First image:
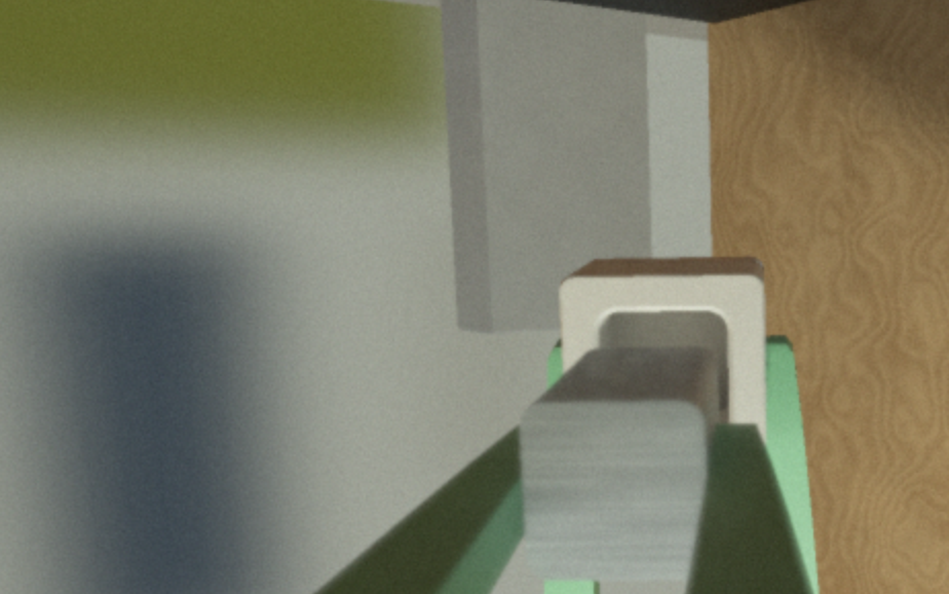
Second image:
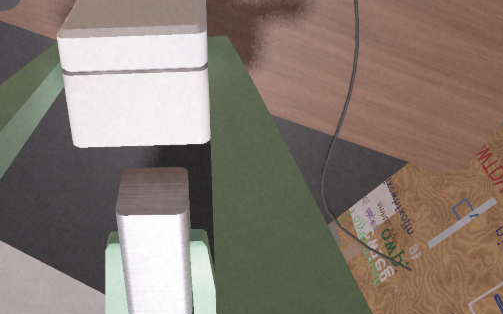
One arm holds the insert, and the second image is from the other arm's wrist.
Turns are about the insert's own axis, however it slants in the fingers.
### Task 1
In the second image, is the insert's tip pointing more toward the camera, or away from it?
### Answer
toward
